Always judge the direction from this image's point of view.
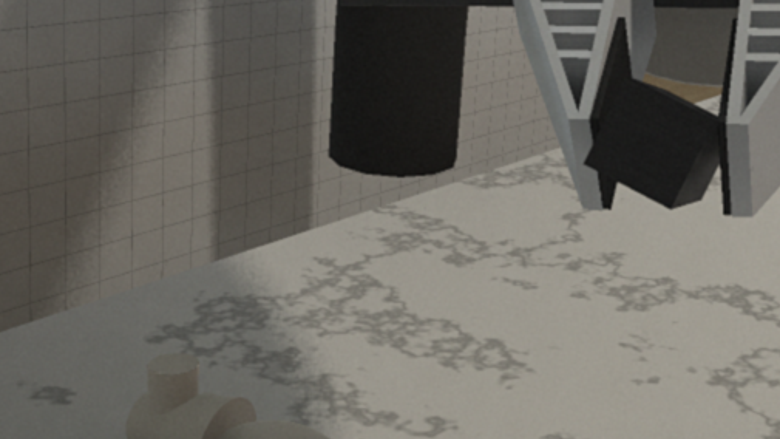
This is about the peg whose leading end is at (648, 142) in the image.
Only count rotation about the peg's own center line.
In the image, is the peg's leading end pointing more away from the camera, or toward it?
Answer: toward

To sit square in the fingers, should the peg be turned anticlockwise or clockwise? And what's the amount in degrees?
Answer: 25° anticlockwise
